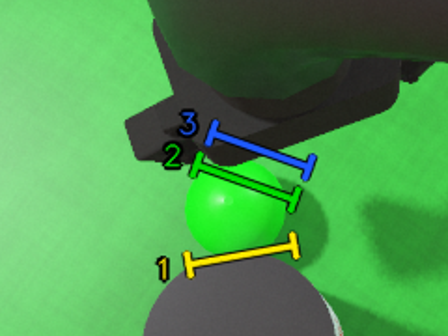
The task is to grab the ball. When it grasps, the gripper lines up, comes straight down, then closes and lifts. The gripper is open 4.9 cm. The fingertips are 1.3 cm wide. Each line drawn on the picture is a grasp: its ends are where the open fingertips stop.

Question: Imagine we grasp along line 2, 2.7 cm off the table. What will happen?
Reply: It's held firmly, and lifts cleanly.
